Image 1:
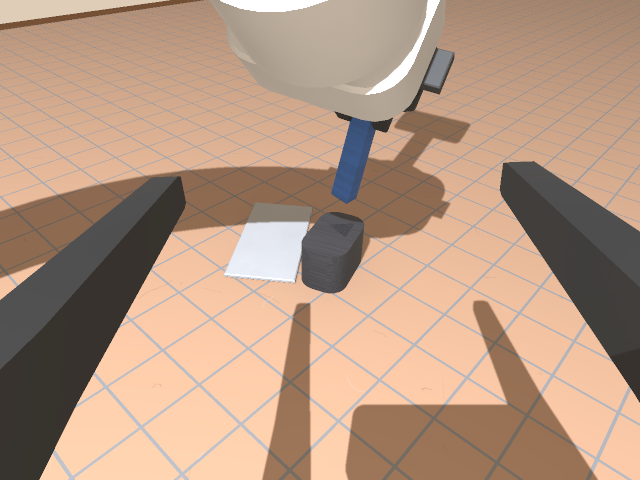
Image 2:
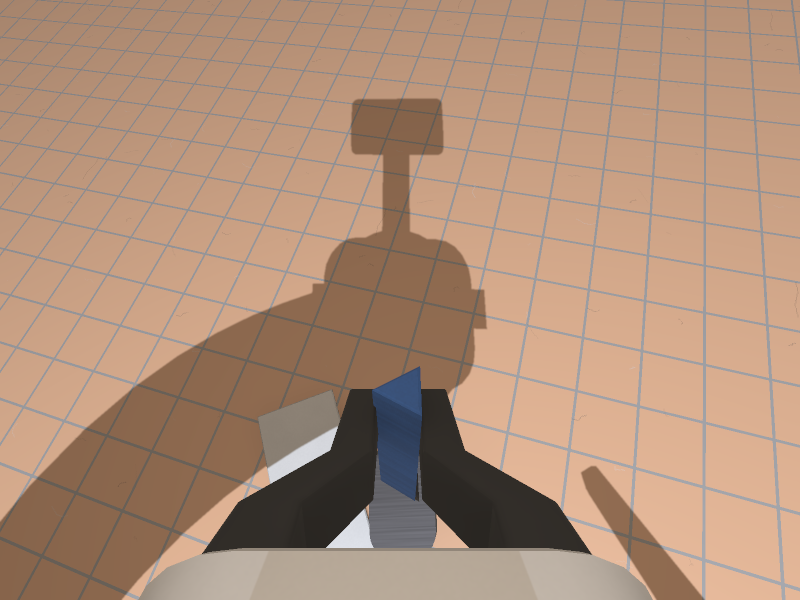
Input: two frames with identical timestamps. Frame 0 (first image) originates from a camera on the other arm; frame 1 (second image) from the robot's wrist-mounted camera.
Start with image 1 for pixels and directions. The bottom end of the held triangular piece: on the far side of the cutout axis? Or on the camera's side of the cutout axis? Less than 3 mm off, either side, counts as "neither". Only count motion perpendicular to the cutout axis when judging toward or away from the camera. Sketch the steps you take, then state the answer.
Tip at (344, 199), cutout at (342, 228)
Gap along the axis ≈ 19.9 mm
Pushed straight in, it lands at (342, 228)
Its miss has a component of 0.0 px towards the camera
Scale that way ≈ 0.96 px/mm
Offset = 0.0 / 0.96 = 0.0 mm
So: neither

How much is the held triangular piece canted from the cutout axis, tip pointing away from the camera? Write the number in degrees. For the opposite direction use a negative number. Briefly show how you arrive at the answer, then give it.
If it were straight, the held triangular piece would be seen about 59° from end-on
It's seen about 73° from end-on
Its back end leans 73 - 59 = 14° away from the camera, so its tip points towards the camera
So: -14

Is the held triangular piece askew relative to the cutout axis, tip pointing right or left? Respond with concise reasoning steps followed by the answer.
Tip at (344, 199)
30 mm back along its center line: (358, 148)
If it were straight, that would be at (347, 151)
The difference has a component of 11.2 px right
At about 1.85 px/mm, that's 11.2 / 1.85 = 6.1 mm
Its back end leans asin(6.1 / 30) = 12° that way, so its tip points left
So: Left

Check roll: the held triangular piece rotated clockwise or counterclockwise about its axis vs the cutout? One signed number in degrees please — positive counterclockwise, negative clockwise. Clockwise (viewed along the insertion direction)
-1
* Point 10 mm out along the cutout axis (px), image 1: (343, 214)
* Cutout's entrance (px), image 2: (407, 482)
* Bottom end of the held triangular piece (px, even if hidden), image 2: (403, 481)
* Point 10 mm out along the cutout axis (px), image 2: (405, 481)
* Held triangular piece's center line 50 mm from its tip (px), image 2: (404, 424)
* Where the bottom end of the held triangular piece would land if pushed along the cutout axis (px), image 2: (407, 482)
